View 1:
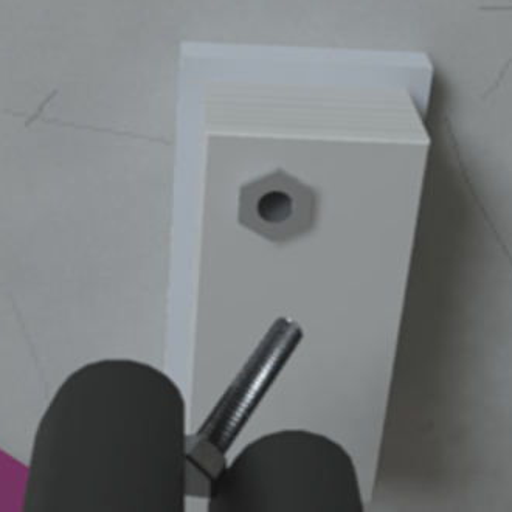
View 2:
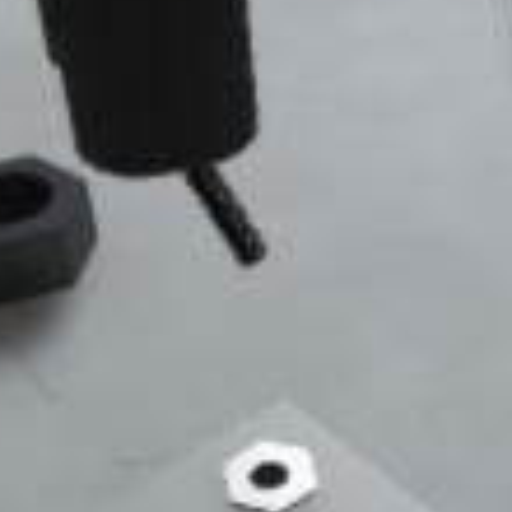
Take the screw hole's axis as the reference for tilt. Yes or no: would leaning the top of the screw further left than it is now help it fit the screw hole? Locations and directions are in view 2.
no
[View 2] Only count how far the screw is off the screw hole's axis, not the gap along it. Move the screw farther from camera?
No
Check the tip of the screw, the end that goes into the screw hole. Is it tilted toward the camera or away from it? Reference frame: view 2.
Toward the camera
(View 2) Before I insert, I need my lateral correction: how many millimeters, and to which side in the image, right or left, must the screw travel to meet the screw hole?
1.0 mm, left
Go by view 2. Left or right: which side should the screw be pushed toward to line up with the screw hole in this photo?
left
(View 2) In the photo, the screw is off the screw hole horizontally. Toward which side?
The right side
